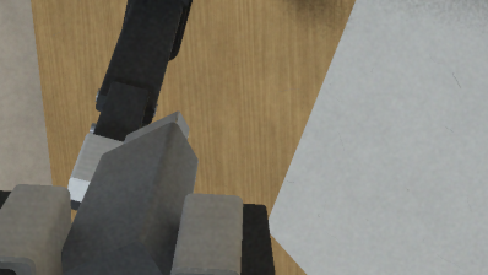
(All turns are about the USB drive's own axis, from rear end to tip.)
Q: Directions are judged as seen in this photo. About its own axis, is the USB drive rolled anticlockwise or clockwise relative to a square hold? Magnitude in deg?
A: 29° anticlockwise
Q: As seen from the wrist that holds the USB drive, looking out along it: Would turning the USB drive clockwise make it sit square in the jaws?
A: yes
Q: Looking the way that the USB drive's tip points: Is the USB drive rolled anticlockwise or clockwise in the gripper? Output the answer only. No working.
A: anticlockwise
